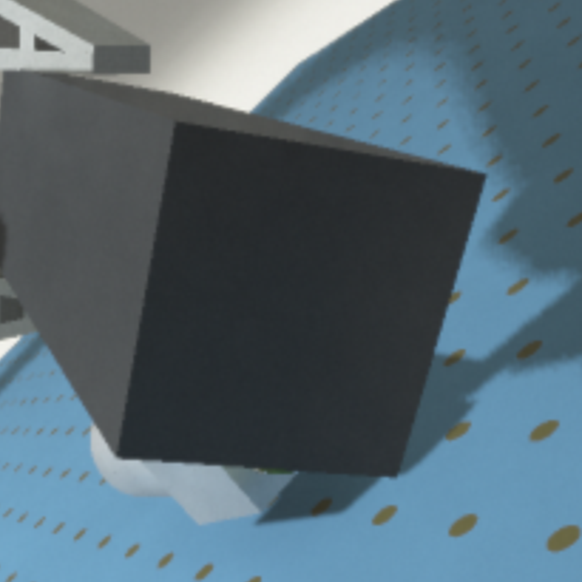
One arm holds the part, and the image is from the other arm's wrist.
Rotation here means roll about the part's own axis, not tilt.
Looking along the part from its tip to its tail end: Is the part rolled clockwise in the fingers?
yes
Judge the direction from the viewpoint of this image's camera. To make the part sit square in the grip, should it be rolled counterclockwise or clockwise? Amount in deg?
8 degrees counterclockwise
